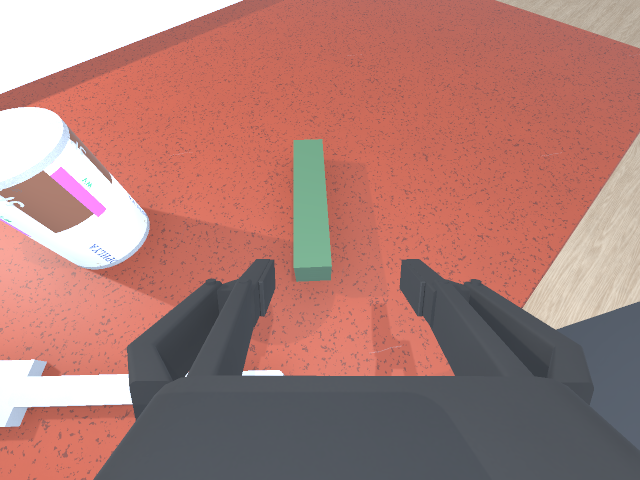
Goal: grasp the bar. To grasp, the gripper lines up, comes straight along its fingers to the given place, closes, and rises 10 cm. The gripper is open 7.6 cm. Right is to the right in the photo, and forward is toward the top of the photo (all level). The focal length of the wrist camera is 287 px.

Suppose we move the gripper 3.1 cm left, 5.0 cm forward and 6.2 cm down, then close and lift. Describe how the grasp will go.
It's held firmly, and lifts cleanly.
